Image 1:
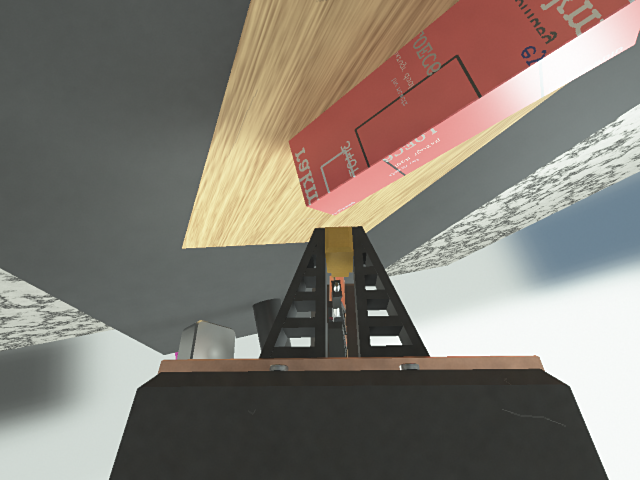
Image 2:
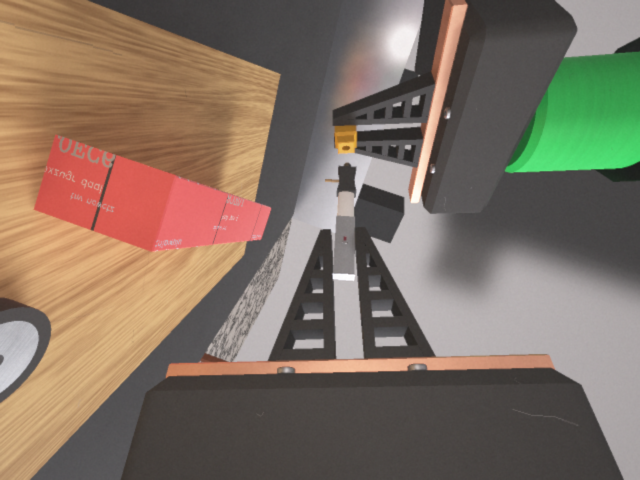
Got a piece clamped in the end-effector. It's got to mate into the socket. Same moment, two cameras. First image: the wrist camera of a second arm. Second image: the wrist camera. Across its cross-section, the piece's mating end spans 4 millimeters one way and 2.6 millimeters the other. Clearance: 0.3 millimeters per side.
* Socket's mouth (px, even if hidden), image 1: (339, 268)
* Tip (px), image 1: (336, 284)
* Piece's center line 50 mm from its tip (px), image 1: (336, 317)
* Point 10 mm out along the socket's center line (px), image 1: (340, 279)
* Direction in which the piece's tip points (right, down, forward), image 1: [-0.04, -0.54, -0.84]
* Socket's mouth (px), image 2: (346, 148)
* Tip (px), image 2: (347, 163)
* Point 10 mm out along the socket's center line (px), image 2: (346, 160)
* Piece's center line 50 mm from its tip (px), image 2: (344, 243)
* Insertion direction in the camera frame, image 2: [0.03, -0.81, 0.58]
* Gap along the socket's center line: 14.5 mm
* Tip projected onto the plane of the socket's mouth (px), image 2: (346, 145)
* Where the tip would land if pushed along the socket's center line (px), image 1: (335, 269)
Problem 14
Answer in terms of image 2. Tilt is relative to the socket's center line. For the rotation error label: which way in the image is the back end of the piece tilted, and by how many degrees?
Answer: Left, 3°
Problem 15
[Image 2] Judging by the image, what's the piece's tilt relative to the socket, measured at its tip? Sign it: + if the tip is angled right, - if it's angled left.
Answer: 3°
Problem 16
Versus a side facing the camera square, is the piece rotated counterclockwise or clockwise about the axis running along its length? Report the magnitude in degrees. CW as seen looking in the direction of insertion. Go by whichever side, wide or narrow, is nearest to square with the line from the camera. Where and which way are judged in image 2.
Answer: Hard to tell from this view: somewhere between 20° clockwise and 18° counterclockwise. A closer look or another angle would help.
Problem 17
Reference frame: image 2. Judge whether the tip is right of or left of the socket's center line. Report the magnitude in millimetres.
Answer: Right, 0.4 mm
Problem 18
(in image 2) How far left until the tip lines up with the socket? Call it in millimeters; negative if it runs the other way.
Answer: 0.4
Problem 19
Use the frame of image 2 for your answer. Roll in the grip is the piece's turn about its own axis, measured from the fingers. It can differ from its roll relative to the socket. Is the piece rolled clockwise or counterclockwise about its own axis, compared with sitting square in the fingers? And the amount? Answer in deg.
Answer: Unclear from this view: probably between 23° clockwise and 7° counterclockwise. A closer look or another angle would help.
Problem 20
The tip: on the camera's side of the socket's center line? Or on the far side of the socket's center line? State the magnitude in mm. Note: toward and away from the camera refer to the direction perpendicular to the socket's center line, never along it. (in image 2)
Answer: Camera's side, 1.8 mm
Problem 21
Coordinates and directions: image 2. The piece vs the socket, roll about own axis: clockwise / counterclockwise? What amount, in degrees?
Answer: Hard to tell from this view: somewhere between 26° clockwise and 4° counterclockwise. I'd look again from closer, or from another side.
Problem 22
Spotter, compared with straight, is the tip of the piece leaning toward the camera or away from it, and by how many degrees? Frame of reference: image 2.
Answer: Away from the camera, 2°
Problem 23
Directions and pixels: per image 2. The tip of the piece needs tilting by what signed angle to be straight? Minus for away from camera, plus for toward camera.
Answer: +2°
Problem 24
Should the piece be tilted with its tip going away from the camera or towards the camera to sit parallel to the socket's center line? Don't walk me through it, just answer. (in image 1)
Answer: Away
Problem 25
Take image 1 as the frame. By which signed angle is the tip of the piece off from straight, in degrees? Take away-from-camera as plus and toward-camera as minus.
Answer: -3°
